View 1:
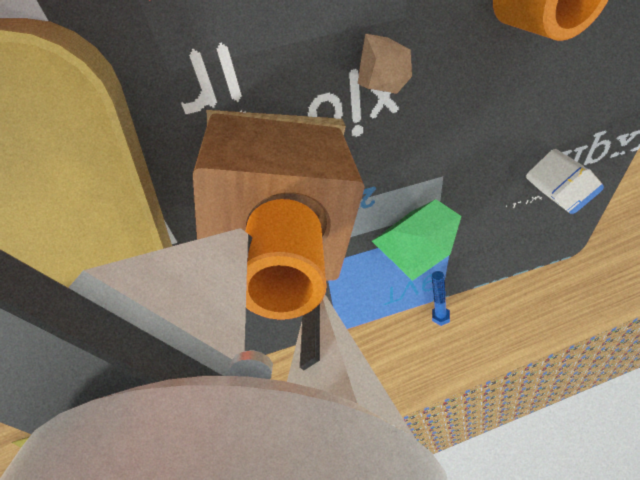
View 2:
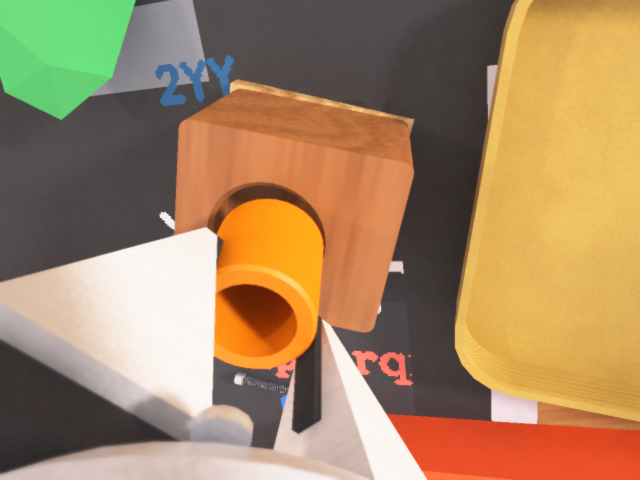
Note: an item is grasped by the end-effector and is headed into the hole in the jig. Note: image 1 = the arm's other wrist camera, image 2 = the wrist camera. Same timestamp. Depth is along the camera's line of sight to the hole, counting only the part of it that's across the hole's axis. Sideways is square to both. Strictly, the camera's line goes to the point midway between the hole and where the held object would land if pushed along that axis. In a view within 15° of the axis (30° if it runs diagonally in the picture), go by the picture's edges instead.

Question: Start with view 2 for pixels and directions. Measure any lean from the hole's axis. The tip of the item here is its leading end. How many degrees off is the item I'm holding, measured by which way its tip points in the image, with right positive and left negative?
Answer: -6°
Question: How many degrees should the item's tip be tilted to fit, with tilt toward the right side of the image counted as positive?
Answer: 6°
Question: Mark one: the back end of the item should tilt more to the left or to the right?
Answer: left
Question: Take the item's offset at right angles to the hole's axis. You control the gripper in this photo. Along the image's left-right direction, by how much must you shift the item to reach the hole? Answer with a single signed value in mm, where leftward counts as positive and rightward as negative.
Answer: +1.7 mm
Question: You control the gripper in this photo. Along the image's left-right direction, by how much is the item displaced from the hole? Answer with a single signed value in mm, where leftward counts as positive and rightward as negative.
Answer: -1.7 mm
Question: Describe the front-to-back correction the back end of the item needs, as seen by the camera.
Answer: Leaning toward the camera
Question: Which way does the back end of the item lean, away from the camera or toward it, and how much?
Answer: Away from the camera, 2 degrees.
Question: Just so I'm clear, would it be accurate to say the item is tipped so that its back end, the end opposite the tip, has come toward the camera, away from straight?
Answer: No
